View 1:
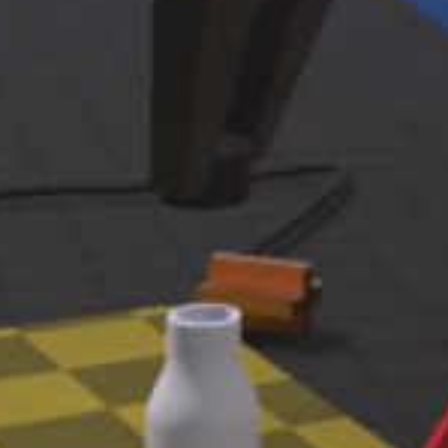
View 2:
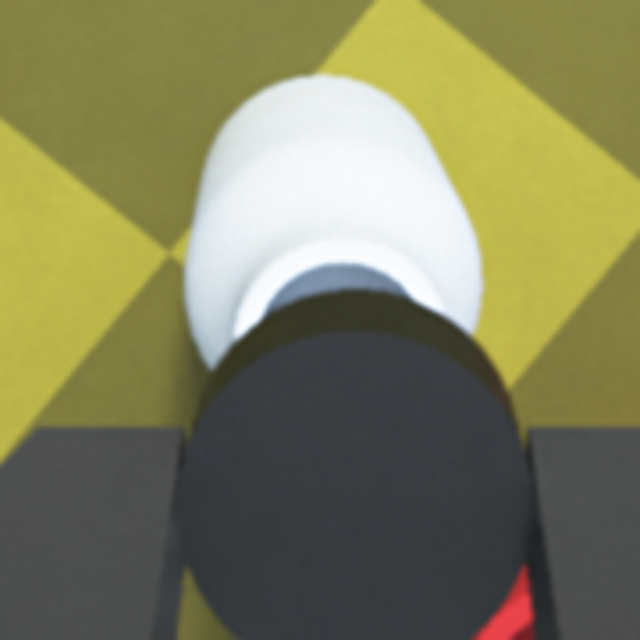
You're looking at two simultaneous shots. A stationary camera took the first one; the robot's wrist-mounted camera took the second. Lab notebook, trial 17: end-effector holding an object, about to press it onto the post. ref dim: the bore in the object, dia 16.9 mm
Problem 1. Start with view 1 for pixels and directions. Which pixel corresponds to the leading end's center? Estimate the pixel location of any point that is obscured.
(205, 196)
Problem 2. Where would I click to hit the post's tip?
(204, 314)
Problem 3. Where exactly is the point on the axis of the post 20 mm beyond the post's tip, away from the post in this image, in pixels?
(205, 230)
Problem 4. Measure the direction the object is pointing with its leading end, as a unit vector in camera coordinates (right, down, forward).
[-0.05, 0.98, 0.21]
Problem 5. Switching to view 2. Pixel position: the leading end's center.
(355, 448)
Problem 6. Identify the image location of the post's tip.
(342, 348)
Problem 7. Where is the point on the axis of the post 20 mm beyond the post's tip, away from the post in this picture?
(351, 417)
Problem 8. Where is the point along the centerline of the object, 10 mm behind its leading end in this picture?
(355, 495)
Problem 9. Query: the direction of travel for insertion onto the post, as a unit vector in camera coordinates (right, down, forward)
[-0.04, -0.07, 1.00]
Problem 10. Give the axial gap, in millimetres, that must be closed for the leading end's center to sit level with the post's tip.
28.2 mm
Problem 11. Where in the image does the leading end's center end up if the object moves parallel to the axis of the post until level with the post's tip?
(341, 346)
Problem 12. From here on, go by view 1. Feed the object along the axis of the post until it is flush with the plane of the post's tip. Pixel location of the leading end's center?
(203, 314)
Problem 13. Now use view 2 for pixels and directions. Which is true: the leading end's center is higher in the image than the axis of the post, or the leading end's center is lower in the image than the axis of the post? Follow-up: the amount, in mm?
0.1 mm higher
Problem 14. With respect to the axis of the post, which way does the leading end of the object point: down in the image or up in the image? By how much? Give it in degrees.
0°
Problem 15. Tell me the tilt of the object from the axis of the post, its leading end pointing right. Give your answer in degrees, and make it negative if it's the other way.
2
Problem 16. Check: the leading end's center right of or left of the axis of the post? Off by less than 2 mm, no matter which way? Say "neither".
neither
